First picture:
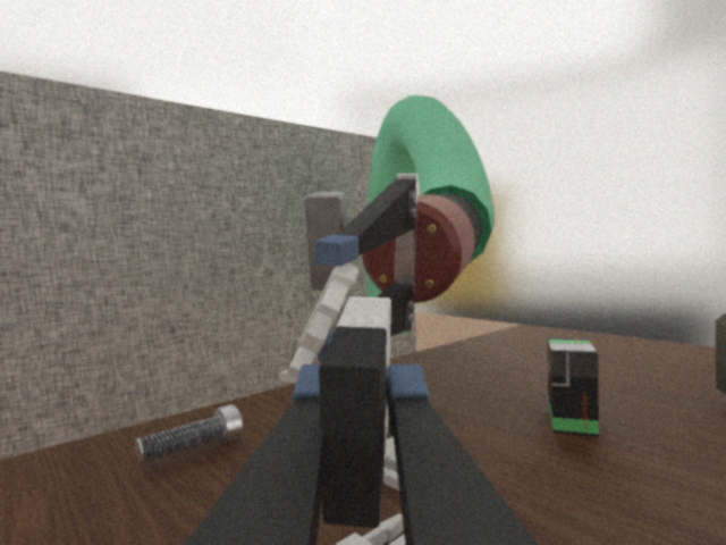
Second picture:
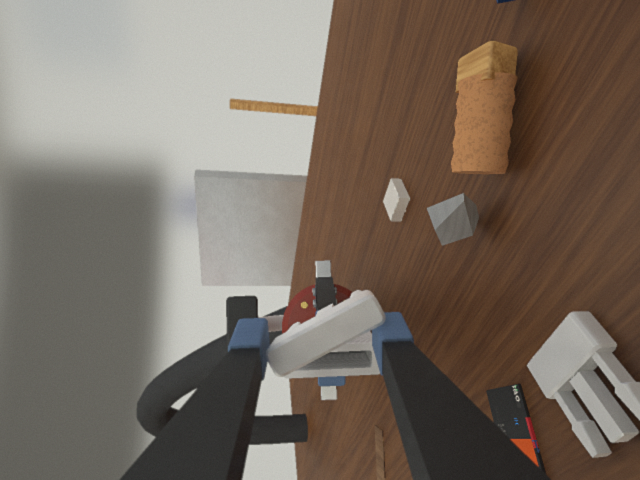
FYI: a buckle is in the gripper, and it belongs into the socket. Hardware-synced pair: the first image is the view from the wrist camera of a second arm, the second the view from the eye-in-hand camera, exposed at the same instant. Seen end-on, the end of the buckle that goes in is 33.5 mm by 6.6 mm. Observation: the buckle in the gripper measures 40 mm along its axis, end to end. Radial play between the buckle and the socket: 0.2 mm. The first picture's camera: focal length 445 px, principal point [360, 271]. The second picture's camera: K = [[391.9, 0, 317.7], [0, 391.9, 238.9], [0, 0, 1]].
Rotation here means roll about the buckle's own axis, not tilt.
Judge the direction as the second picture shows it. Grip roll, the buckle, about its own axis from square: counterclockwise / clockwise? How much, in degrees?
Counterclockwise, 26°

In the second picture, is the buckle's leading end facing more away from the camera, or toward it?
Away

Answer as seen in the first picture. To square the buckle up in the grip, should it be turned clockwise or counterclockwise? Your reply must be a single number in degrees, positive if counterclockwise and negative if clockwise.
26
